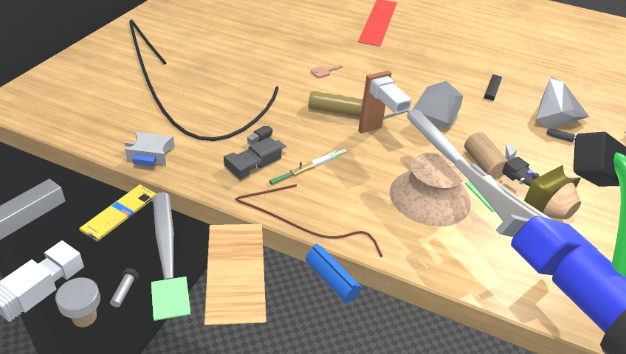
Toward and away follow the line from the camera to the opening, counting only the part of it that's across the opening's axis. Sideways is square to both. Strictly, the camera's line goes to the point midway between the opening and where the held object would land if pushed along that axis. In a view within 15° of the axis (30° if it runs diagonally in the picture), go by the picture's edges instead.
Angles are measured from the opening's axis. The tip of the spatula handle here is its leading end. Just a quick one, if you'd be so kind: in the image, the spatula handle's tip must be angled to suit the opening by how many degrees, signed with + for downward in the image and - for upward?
+2°

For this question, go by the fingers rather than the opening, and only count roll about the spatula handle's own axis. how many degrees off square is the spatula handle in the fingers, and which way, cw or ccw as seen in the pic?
29° ccw
